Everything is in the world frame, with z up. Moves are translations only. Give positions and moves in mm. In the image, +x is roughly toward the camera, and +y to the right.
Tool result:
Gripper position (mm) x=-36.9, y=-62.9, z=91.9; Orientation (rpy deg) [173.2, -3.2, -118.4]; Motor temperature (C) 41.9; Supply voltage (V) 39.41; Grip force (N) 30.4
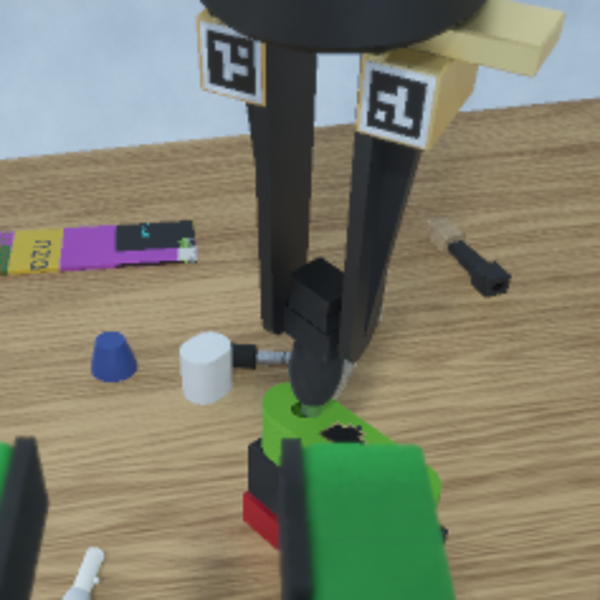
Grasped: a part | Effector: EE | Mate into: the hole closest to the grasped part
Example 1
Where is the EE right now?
x=-36.9, y=-62.9, z=91.9
